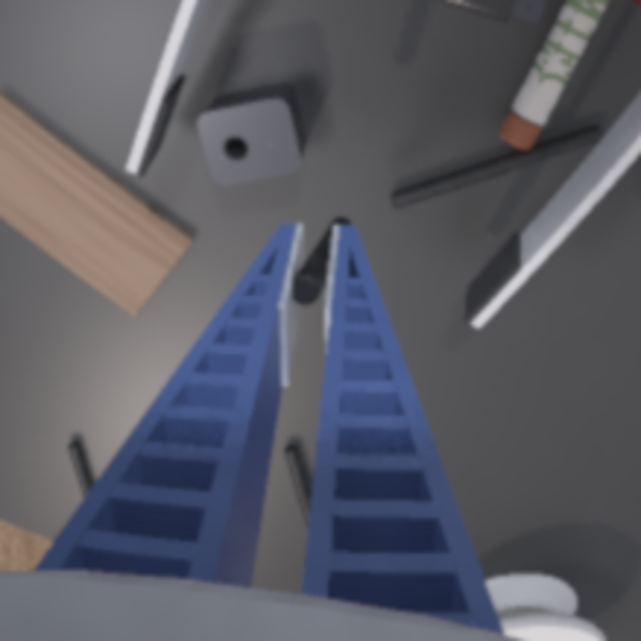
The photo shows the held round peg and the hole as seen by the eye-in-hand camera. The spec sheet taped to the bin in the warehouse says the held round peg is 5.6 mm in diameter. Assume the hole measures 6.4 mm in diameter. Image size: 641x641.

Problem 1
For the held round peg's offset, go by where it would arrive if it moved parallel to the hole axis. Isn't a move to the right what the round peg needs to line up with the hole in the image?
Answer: No
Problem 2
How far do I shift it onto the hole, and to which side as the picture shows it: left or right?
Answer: 34 mm to the left
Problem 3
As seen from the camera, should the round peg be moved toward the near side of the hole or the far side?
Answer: near
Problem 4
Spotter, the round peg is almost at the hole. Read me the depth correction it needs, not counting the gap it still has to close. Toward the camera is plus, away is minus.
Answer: +6 mm
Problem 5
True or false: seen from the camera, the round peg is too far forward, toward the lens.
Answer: False
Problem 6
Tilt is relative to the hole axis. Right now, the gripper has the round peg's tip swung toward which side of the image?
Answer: Right
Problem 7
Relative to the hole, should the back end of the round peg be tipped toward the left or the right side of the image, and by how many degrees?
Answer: Toward the right side, 7.5 degrees
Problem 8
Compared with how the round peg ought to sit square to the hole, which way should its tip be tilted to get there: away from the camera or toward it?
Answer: Toward it
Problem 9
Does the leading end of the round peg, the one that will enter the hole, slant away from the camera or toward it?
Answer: away
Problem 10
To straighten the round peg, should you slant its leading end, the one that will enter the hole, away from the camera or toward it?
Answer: toward
